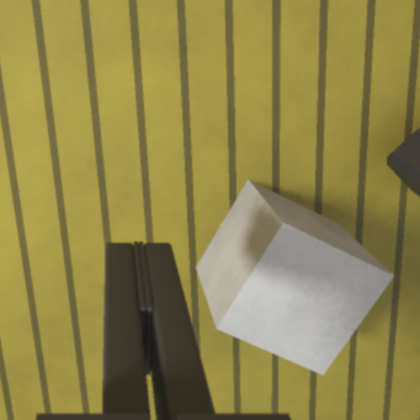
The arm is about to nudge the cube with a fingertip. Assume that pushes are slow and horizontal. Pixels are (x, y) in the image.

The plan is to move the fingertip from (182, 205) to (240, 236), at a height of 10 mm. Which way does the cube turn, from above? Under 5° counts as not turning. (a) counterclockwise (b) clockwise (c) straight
c
